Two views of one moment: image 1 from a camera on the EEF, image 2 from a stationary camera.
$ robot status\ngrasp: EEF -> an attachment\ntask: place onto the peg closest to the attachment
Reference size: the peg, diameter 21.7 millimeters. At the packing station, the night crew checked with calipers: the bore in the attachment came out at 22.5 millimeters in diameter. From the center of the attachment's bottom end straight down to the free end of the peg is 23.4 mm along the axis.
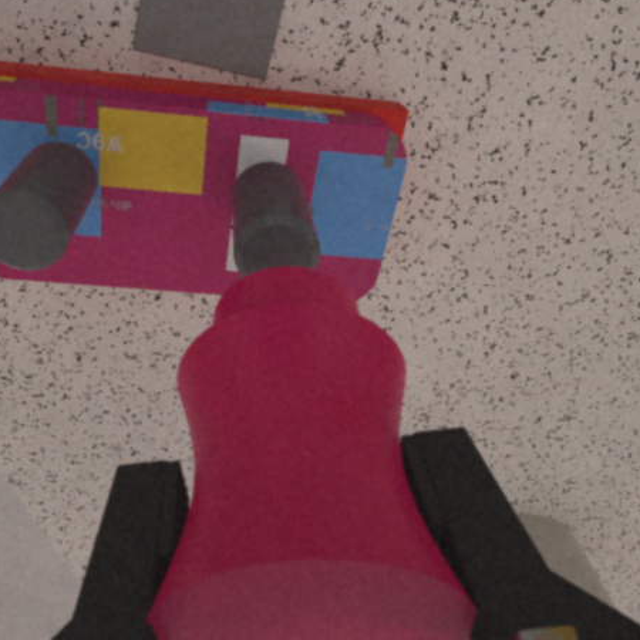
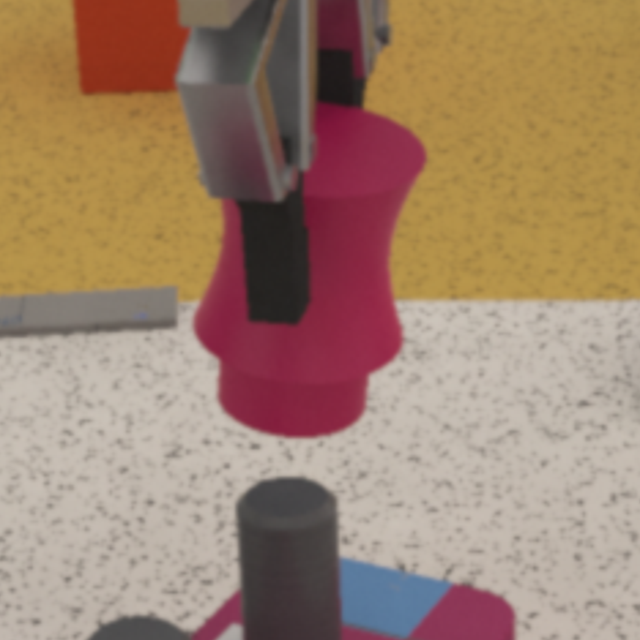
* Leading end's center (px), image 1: (285, 321)
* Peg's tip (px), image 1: (277, 256)
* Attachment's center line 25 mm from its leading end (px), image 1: (293, 423)
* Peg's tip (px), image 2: (286, 496)
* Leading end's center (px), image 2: (291, 399)
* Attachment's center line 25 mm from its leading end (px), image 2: (301, 293)
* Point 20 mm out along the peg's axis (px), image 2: (282, 412)
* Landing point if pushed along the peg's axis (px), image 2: (295, 497)
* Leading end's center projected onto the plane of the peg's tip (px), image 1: (277, 264)
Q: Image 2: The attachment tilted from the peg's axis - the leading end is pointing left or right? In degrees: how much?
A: 6.7 deg left
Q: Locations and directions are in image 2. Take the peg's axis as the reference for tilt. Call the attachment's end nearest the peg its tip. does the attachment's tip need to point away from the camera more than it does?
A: no
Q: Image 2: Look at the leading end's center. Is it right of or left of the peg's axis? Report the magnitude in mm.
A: 1.9 mm right
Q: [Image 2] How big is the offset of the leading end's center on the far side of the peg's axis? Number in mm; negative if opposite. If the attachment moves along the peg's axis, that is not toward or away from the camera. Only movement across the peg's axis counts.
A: -0.9
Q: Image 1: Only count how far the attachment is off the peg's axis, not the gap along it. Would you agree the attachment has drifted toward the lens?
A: No
